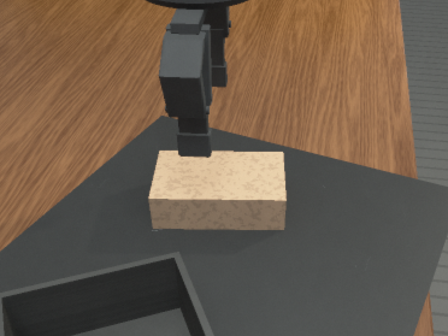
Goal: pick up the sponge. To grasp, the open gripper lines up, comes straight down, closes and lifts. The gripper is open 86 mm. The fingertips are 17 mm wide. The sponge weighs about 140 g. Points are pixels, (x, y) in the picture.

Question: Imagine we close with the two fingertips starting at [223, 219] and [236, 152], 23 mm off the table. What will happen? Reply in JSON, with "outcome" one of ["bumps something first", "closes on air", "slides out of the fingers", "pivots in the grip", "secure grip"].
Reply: {"outcome": "secure grip"}
